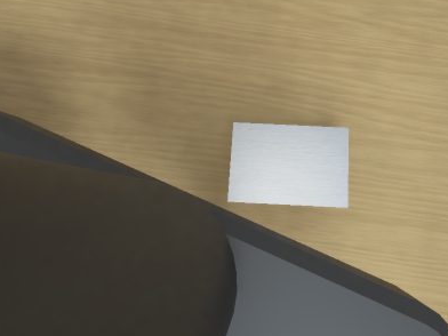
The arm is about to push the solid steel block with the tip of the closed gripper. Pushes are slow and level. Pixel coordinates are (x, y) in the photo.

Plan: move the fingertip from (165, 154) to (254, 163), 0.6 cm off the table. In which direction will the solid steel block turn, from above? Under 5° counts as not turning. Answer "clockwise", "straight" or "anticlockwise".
straight
